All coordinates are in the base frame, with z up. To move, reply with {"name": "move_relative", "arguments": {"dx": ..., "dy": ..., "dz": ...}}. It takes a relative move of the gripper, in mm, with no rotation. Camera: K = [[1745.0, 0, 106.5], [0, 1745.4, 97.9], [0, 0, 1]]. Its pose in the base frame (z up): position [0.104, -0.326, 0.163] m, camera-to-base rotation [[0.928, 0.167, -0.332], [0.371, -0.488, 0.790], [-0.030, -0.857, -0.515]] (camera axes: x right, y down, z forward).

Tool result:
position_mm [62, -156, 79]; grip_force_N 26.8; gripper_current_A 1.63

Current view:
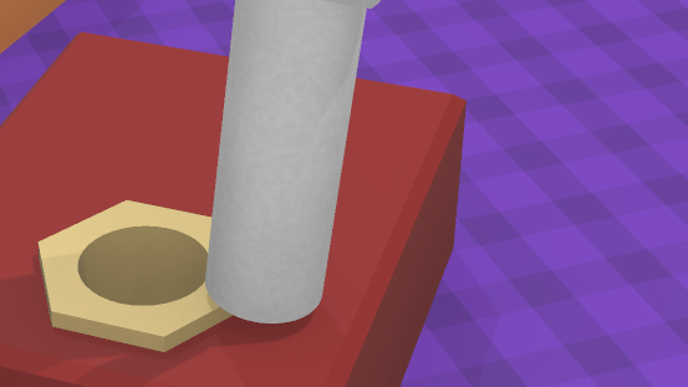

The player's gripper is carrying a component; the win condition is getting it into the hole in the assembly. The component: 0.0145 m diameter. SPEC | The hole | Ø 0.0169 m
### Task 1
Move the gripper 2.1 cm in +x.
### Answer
{"name": "move_relative", "arguments": {"dx": 21, "dy": 0, "dz": 0}}
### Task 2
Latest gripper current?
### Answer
1.63 A
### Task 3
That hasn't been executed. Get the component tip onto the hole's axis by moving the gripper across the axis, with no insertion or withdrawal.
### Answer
{"name": "move_relative", "arguments": {"dx": -16, "dy": 0, "dz": 0}}
